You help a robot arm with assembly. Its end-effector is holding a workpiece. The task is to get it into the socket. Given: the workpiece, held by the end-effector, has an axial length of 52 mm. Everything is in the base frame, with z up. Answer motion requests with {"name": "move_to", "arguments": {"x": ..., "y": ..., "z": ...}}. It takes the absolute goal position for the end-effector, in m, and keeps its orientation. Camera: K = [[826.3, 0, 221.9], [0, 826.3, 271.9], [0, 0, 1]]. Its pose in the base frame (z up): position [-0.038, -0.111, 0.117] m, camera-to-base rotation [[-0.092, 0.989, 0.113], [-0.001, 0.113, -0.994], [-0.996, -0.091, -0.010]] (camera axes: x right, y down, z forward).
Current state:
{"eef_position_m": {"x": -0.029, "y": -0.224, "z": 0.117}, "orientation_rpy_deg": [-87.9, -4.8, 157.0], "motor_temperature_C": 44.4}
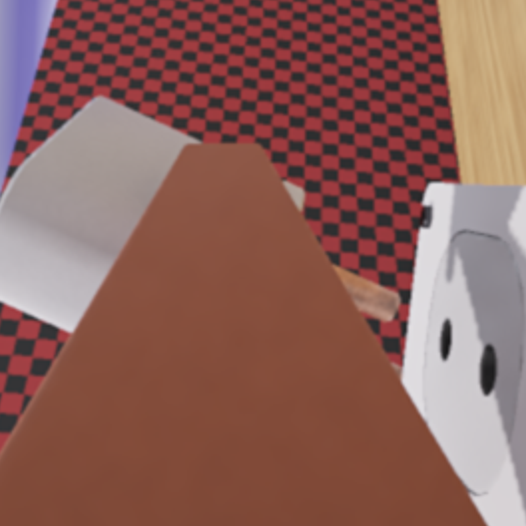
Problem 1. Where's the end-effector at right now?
{"x": -0.029, "y": -0.224, "z": 0.117}

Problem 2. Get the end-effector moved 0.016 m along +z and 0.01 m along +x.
{"name": "move_to", "arguments": {"x": -0.019, "y": -0.224, "z": 0.133}}

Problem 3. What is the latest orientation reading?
[-87.9, -4.8, 157.0]
